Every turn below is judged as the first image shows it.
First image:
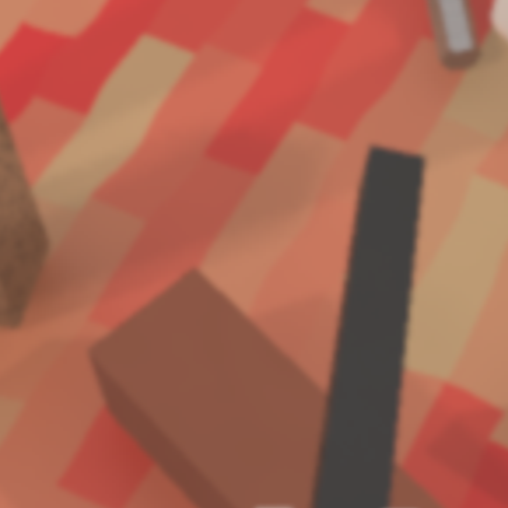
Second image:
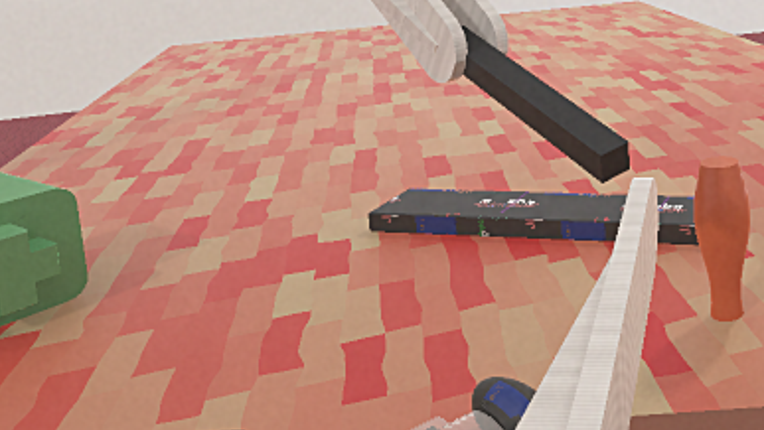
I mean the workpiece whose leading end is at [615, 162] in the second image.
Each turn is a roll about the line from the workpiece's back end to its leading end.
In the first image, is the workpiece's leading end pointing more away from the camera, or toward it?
Away
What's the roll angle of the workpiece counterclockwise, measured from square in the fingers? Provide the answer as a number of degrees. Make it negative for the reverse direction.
-11
